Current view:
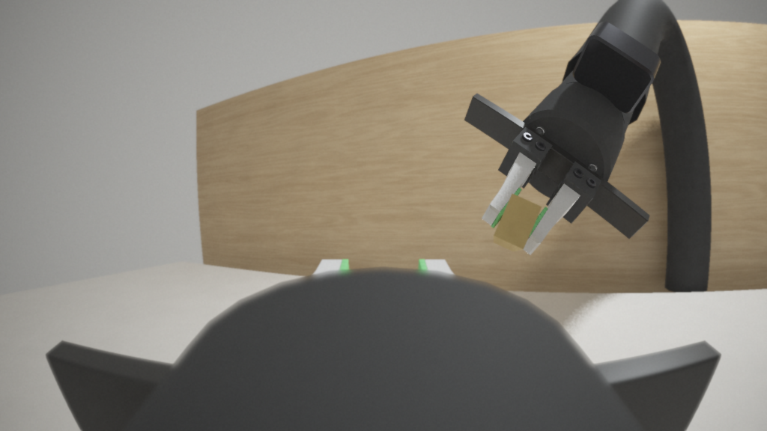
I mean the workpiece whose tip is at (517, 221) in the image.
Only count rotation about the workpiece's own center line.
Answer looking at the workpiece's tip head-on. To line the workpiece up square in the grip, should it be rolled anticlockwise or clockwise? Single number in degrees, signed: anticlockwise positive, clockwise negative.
-12

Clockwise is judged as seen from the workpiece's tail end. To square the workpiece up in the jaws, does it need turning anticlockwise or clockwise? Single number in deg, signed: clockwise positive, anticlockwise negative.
-12

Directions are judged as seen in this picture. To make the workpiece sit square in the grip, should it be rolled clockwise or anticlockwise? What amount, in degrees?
12 degrees clockwise

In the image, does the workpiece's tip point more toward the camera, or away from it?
Toward

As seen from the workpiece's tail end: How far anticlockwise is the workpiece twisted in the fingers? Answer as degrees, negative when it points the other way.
-12
